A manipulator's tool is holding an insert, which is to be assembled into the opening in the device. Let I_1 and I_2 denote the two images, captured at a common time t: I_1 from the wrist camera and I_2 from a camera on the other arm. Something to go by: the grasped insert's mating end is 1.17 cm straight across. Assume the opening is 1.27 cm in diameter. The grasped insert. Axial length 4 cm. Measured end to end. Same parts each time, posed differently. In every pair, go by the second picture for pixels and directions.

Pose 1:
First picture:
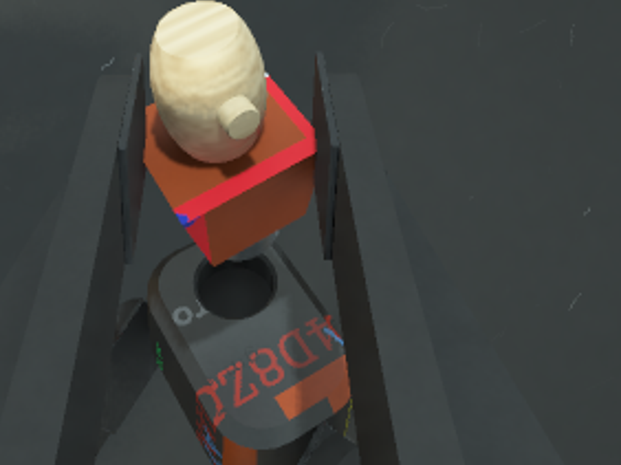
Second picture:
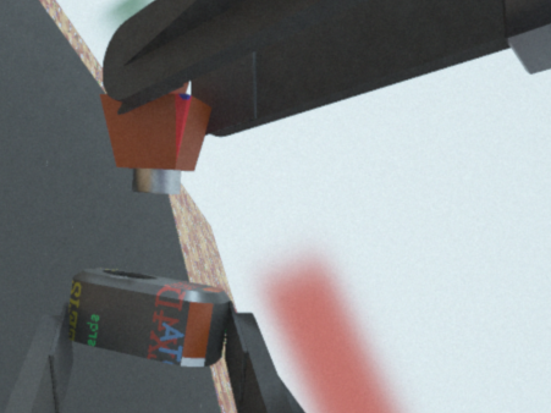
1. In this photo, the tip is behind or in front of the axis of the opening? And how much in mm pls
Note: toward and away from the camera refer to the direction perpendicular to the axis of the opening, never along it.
3.4 mm in front
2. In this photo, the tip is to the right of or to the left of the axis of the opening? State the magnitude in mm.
3.5 mm right
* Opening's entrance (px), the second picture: [129, 274]

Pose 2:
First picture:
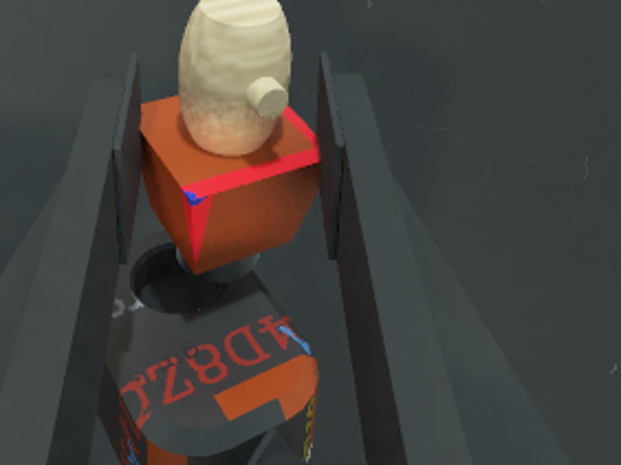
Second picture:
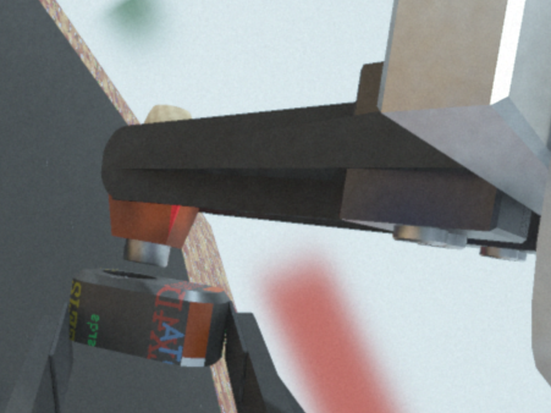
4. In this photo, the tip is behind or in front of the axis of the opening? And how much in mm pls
4.1 mm behind
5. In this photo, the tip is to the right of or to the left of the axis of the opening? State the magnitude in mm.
3.3 mm right
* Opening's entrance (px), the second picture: [129, 274]

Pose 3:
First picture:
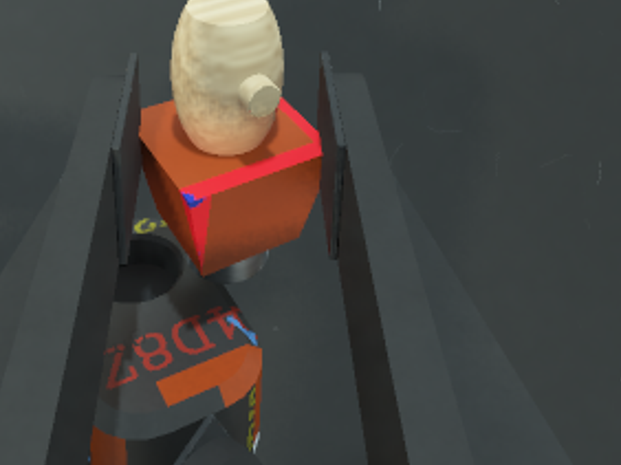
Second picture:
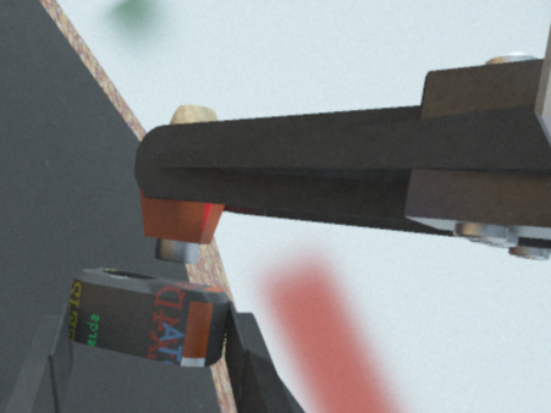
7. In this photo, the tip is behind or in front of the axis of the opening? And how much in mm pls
7.4 mm behind
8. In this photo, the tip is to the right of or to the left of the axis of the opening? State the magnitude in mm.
11.2 mm right
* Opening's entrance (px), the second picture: [129, 274]

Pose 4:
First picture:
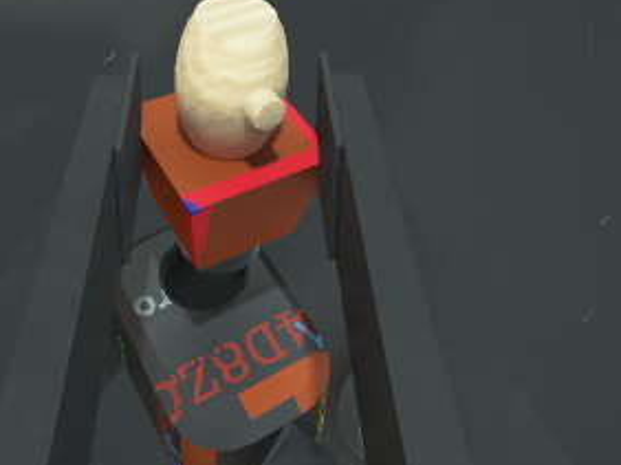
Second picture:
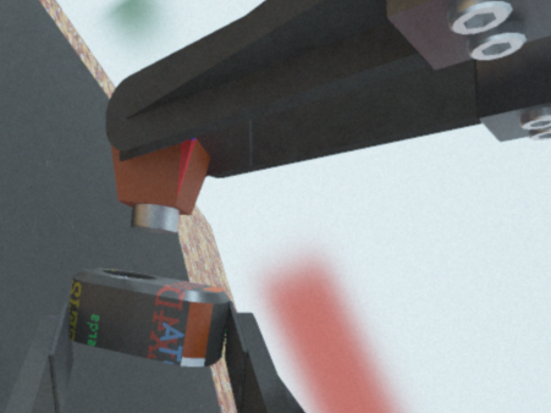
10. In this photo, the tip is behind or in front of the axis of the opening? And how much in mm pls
0.9 mm in front
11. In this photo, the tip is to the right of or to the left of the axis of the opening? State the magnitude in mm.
4.3 mm right
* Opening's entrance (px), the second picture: [129, 274]

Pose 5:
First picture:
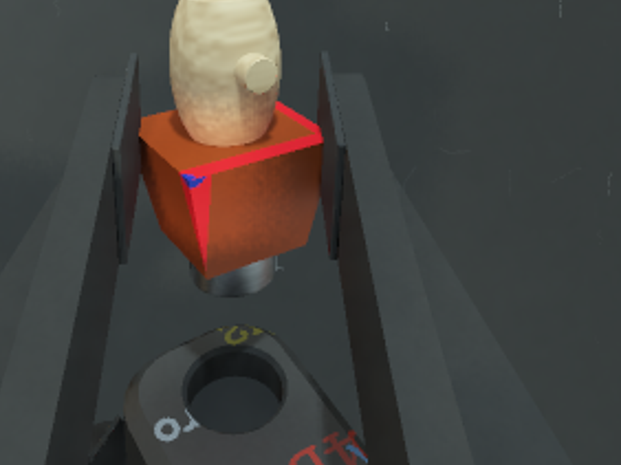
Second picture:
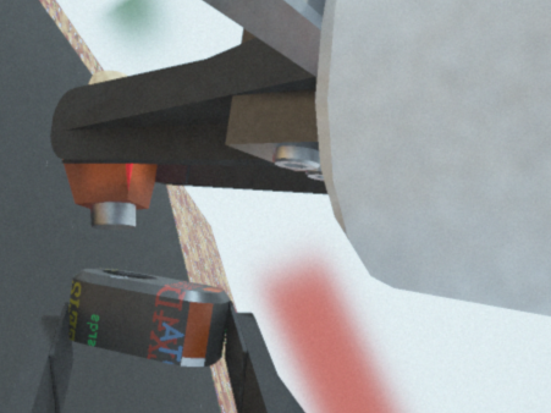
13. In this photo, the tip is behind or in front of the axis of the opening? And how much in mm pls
6.9 mm behind
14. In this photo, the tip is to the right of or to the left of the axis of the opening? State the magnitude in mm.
5.7 mm left
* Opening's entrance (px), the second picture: [129, 274]
